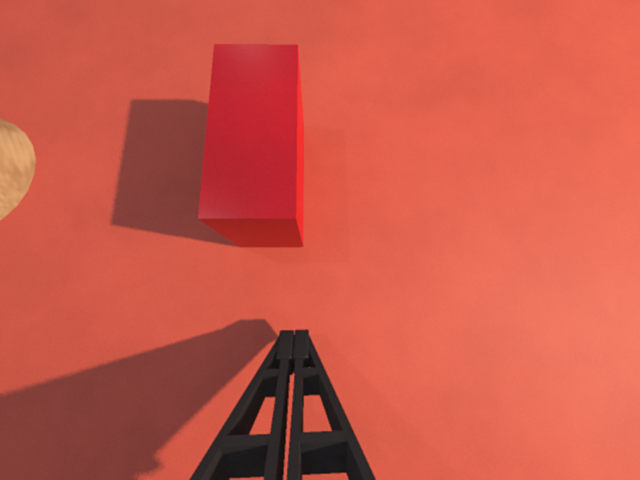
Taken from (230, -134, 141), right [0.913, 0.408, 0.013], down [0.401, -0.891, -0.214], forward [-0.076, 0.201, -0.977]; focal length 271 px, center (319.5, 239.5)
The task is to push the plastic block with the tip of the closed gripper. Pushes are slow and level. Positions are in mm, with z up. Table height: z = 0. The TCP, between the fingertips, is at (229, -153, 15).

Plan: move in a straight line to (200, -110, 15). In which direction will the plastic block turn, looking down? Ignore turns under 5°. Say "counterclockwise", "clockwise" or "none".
none

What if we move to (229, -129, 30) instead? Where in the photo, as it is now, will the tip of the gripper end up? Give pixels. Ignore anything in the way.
(317, 285)

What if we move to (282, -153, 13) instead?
(408, 391)

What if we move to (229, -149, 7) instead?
(300, 326)

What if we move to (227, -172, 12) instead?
(273, 378)

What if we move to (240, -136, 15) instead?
(335, 312)
